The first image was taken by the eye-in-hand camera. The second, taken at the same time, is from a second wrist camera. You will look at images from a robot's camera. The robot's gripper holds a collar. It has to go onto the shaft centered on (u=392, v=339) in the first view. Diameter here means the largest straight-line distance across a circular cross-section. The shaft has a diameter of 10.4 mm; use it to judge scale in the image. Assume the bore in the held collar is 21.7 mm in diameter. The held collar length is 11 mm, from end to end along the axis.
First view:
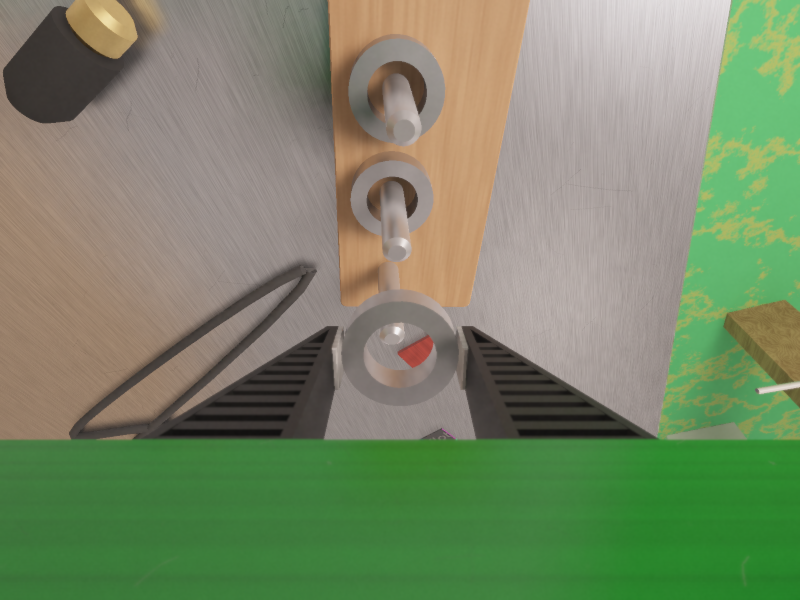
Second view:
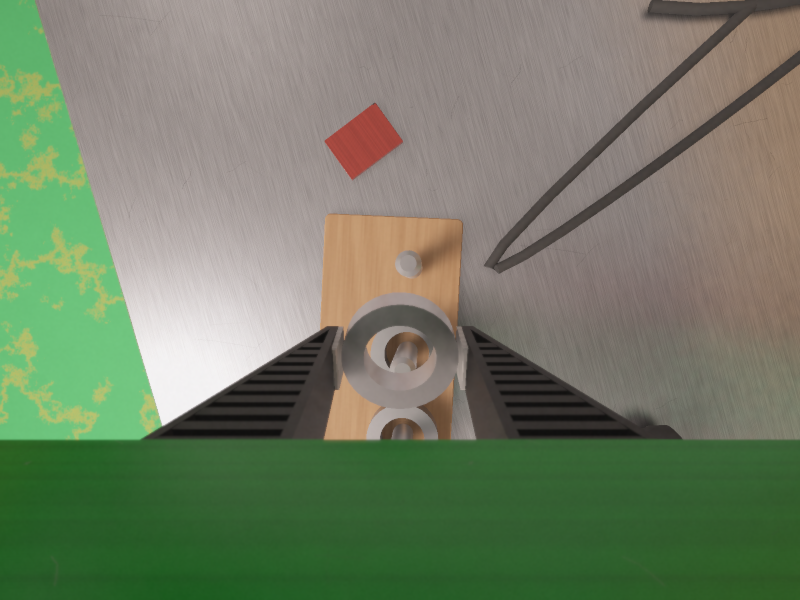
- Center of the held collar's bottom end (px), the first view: (399, 340)
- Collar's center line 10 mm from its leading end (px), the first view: (399, 355)
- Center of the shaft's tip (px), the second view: (408, 263)
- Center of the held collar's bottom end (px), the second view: (400, 343)
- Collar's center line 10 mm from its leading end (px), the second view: (400, 358)
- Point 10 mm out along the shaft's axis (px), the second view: (407, 262)
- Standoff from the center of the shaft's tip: 28 mm
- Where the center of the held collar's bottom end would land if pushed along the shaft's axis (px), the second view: (404, 333)
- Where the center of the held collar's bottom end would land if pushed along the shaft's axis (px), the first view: (395, 286)
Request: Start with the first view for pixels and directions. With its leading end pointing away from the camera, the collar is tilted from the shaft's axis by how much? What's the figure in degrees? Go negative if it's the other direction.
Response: 19
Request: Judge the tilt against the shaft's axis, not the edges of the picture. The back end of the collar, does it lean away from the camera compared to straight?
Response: No
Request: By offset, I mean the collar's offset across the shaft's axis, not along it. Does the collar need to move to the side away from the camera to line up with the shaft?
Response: Yes
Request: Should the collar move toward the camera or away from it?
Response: away
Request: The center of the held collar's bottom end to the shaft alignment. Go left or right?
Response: Left
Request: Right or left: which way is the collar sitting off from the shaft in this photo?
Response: right
